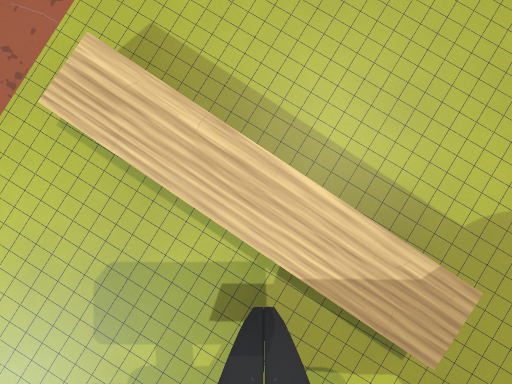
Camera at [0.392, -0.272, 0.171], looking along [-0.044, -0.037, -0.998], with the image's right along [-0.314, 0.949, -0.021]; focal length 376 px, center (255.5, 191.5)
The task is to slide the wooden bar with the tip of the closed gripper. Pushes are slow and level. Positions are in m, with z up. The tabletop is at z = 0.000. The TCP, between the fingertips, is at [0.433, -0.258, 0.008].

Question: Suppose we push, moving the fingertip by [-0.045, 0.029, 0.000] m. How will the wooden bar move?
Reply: It slides, and turns counterclockwise by about 20° (seen from above).

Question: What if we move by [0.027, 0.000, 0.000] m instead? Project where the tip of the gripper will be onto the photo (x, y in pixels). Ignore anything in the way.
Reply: [244, 374]
